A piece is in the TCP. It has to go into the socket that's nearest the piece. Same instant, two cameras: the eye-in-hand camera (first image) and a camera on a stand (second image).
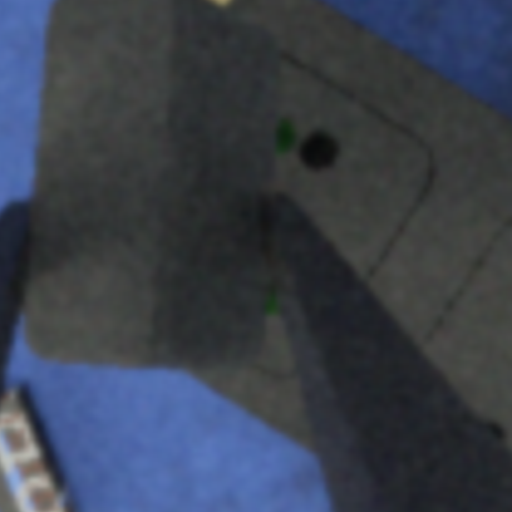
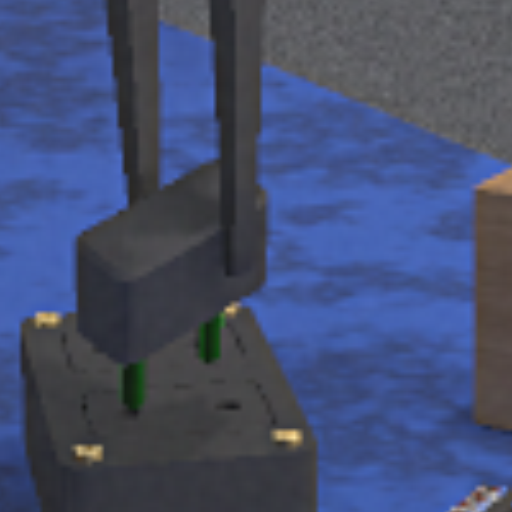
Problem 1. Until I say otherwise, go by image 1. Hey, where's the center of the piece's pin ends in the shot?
(277, 216)
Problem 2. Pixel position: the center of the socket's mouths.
(276, 216)
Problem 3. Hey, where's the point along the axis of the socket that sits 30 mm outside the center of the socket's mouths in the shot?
(258, 261)
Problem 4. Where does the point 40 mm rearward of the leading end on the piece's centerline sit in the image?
(108, 169)
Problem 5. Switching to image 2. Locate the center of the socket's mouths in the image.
(177, 409)
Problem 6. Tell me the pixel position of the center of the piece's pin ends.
(171, 379)
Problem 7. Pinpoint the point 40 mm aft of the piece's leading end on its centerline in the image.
(172, 221)
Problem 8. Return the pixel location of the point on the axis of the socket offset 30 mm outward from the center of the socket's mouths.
(173, 258)
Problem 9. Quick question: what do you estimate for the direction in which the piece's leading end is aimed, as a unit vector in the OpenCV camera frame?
[-0.05, 0.77, 0.64]
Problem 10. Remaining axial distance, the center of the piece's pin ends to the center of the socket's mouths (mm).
6.2 mm
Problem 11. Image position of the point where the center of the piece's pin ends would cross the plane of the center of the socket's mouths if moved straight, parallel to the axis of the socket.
(172, 410)
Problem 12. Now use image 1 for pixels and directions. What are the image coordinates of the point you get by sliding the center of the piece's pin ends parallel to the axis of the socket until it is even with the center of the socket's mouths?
(280, 208)
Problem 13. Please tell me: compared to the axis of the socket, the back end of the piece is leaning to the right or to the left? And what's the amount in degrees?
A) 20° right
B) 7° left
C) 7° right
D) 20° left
D
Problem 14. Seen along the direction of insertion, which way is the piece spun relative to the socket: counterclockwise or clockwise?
It's spun counterclockwise.
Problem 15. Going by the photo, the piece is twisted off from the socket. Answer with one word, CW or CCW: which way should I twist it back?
CW
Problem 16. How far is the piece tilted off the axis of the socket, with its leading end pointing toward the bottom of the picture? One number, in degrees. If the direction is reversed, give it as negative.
+14
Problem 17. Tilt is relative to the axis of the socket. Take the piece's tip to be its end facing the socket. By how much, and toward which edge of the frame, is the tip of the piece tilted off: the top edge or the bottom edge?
14° toward the bottom edge
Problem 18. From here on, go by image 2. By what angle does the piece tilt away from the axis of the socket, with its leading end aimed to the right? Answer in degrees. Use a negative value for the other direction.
-1
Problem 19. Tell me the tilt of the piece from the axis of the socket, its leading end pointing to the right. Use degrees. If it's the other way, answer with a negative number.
-1
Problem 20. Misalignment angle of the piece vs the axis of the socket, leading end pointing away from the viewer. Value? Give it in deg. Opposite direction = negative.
+25
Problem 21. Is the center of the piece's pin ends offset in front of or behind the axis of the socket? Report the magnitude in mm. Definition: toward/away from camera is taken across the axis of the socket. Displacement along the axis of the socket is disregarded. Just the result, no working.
In front, 0.1 mm
